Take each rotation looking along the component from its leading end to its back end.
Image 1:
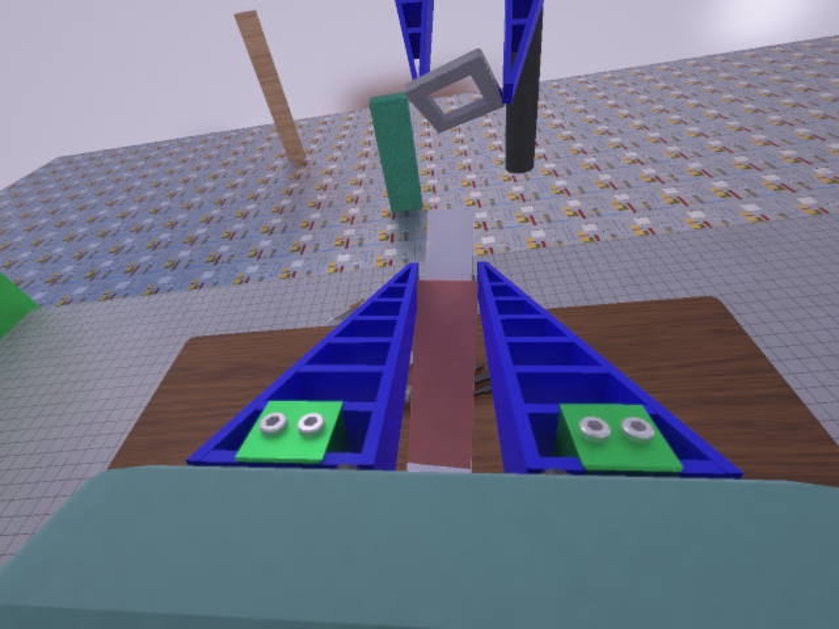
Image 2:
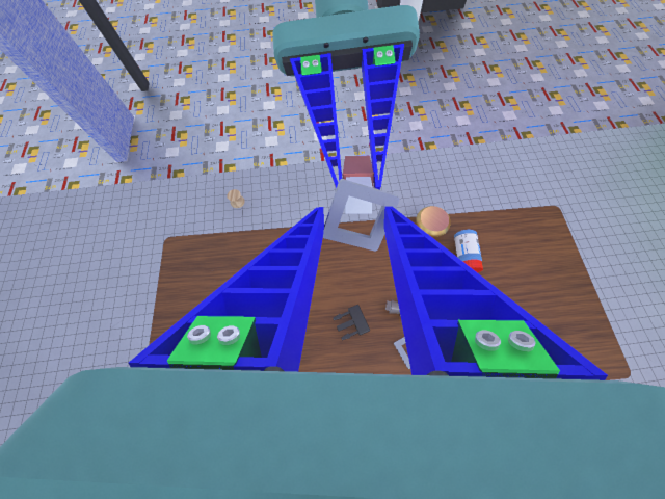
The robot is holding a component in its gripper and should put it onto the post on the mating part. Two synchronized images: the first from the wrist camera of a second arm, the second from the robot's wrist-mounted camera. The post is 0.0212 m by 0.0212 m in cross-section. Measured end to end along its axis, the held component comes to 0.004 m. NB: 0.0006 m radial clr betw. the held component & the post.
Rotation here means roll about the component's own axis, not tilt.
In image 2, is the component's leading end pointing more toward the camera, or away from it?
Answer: Away
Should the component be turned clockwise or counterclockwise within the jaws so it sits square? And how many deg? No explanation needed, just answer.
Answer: Clockwise, 20 degrees
